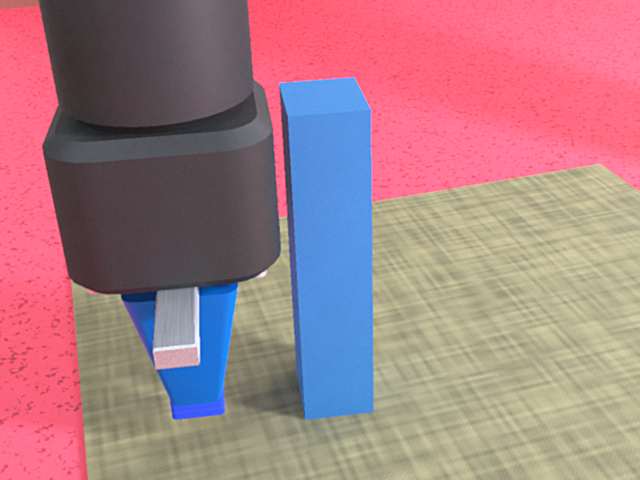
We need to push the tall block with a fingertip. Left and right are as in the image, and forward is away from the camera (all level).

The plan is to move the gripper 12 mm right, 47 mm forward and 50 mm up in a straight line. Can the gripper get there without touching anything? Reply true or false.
false
